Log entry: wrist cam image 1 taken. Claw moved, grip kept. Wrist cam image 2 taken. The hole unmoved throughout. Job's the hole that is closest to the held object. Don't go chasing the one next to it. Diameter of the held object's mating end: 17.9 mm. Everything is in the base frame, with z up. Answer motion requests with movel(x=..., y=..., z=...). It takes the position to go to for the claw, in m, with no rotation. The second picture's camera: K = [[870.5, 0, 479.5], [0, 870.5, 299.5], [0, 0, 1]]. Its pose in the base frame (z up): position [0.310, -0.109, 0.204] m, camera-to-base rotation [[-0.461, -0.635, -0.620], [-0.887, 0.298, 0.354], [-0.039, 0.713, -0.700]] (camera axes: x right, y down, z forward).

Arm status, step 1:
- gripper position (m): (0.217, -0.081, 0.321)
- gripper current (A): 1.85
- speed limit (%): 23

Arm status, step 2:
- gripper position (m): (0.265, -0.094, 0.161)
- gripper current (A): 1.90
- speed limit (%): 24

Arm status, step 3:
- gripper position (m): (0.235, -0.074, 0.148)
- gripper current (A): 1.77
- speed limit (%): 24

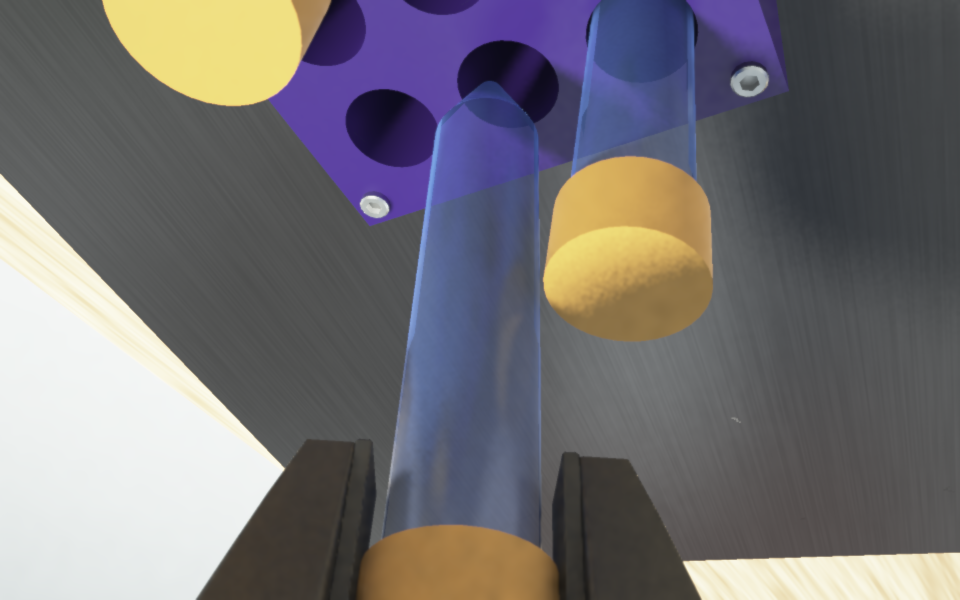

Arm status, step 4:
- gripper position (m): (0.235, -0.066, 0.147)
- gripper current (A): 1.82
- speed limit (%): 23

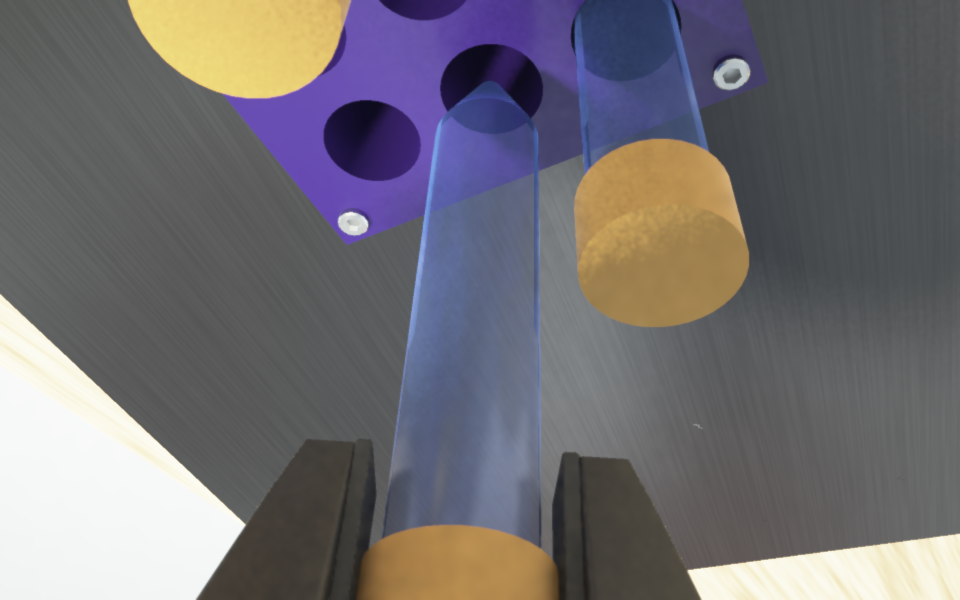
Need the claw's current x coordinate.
0.235
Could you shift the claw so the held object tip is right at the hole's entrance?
movel(x=0.234, y=-0.066, z=0.146)
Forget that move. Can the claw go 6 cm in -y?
movel(x=0.235, y=-0.126, z=0.147)
